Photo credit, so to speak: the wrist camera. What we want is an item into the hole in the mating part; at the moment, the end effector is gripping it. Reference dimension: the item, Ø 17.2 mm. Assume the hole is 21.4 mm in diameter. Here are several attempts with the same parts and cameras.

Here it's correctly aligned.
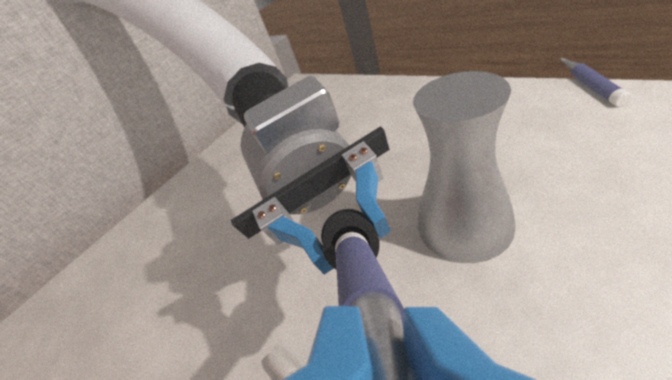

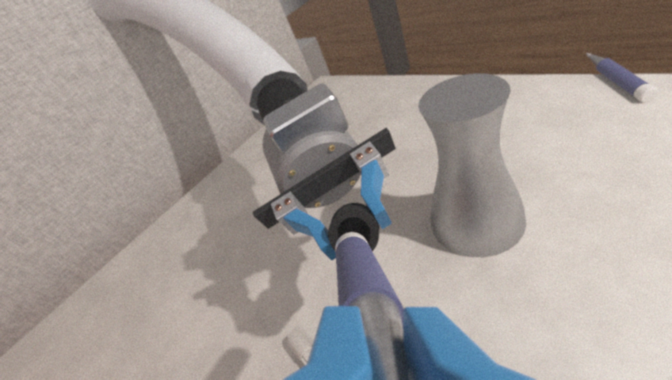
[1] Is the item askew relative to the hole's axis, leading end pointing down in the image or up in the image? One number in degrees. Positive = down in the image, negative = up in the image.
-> 0
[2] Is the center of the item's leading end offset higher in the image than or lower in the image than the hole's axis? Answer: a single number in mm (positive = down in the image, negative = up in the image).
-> +2
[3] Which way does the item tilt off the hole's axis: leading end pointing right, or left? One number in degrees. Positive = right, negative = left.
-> -6
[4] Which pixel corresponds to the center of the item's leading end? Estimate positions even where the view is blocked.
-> (351, 248)
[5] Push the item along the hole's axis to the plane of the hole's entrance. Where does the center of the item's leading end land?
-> (353, 237)

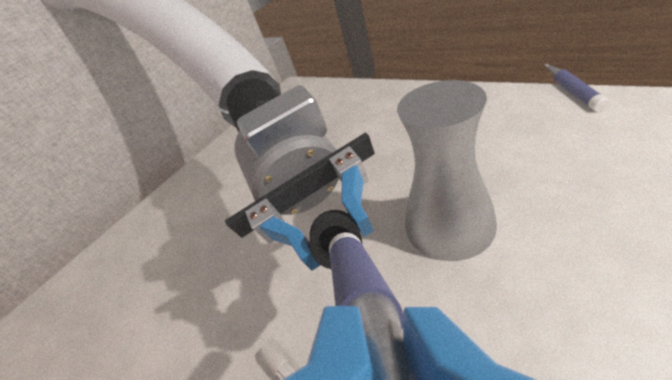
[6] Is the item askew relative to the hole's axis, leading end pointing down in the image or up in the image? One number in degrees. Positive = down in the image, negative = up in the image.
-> 0
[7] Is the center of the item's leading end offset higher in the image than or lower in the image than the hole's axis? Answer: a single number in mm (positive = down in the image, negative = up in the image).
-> -2
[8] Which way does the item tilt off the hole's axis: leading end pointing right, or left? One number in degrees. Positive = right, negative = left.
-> -1
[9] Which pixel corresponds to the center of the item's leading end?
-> (345, 248)
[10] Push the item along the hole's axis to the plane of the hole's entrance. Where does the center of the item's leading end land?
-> (343, 240)

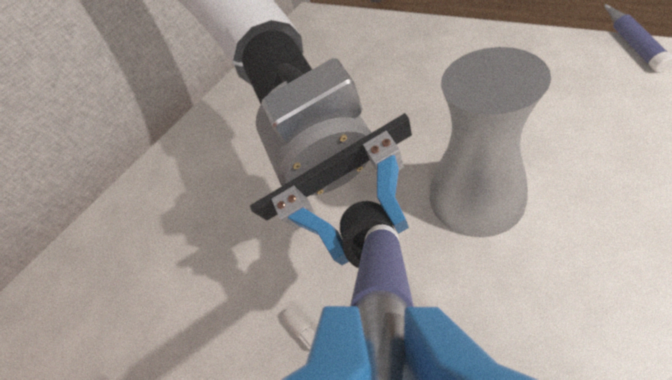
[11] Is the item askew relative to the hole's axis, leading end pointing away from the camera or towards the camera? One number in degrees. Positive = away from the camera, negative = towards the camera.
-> +12
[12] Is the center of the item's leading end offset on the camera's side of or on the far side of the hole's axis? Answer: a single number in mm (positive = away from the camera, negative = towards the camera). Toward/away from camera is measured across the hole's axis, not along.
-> -7
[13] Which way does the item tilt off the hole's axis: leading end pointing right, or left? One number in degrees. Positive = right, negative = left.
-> +5
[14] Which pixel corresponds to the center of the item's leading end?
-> (381, 240)
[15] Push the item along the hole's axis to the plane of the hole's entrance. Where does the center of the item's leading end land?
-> (378, 231)

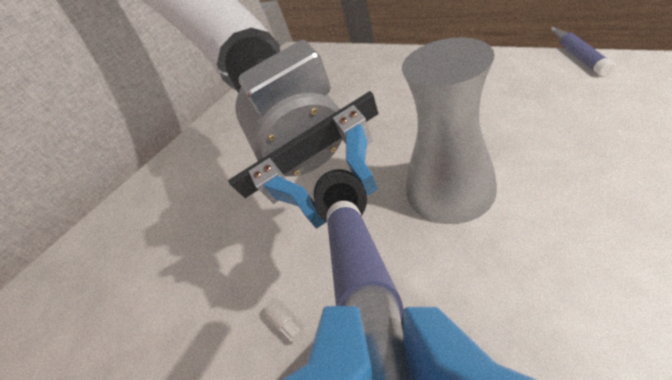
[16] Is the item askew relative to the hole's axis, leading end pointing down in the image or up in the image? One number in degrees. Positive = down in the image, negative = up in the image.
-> -5
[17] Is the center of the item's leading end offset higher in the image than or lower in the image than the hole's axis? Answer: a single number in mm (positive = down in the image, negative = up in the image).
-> +5
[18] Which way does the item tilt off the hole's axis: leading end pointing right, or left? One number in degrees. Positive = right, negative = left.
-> -1
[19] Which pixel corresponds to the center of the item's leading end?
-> (343, 216)
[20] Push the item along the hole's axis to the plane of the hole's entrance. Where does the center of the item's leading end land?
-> (340, 208)

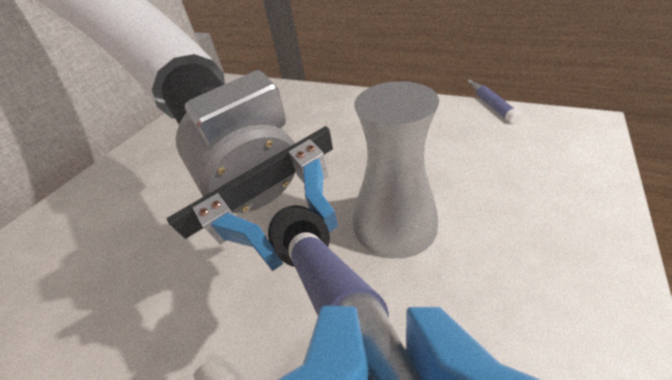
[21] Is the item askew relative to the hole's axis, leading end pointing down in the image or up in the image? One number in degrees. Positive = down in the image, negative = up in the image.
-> -2
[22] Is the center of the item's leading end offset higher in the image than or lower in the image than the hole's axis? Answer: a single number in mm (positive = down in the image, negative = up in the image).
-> +3
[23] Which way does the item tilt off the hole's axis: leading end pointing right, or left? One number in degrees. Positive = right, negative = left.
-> 0
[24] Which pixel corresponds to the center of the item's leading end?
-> (305, 249)
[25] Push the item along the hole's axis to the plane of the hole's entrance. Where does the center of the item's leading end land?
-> (301, 244)
